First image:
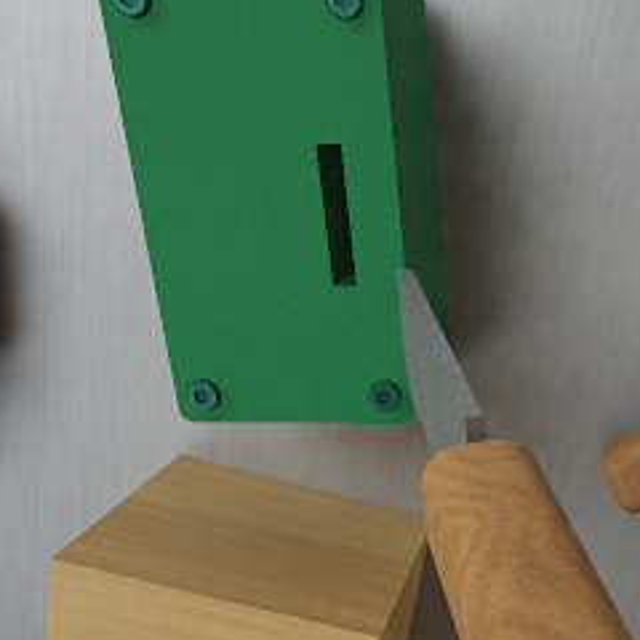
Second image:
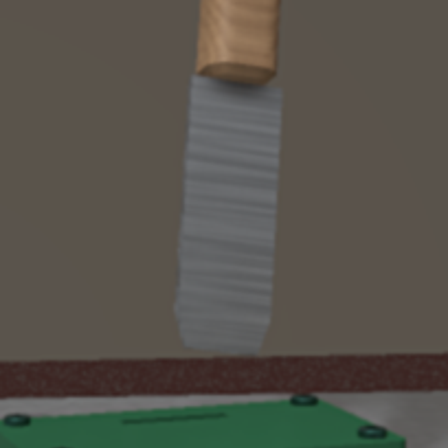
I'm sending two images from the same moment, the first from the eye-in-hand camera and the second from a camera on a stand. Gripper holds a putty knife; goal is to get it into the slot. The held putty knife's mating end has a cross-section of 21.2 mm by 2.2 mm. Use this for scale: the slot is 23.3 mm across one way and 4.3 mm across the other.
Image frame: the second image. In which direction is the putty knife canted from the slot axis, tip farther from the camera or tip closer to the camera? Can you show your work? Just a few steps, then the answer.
If it were straight, the putty knife would be seen about 80° from end-on
It's seen about 101° from end-on
Its tail end leans 101 - 80 = 21° farther from the camera, so its tip points closer to the camera
Answer: Closer

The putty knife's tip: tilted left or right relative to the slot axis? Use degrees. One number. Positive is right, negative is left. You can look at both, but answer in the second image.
-3

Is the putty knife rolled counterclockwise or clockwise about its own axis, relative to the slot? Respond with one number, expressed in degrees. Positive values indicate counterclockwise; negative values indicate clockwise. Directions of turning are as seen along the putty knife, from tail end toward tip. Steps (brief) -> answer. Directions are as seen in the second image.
Across its tip, its midline runs from (184, 347) to (256, 355)
Matched to the slot, that would run from (184, 347) to (256, 355)
So it's rolled about 0°
Answer: 0

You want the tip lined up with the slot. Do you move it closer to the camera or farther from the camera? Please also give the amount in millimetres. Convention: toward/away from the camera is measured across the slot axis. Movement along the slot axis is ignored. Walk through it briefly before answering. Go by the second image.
The second image: tip at (220, 351), slot at (174, 418)
The first image: tip at (404, 318), slot at (336, 217)
Let g be the gap along the axis, d the offset away from the second image's camera, and s the offset to the right in the second image
s ≈ 9.7 mm
In the second image it looks 14.7 mm out along the axis: 0.98 g + 0.21 d = 14.7
In the first image it looks -2.9 mm out along the axis: 0.27 g - 0.72 d + 0.64 s = -2.9
Solving: g = 11.4 mm, d = 16.9 mm
Answer: Closer, 16.9 mm
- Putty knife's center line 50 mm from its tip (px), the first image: (462, 454)
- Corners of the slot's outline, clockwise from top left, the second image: (118, 420), (223, 413), (230, 417), (124, 424)
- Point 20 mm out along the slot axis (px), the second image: (174, 324)
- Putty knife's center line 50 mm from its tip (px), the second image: (233, 129)
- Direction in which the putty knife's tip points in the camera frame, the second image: [-0.08, 0.99, -0.15]
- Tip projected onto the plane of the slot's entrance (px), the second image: (220, 402)
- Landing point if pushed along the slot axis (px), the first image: (416, 305)
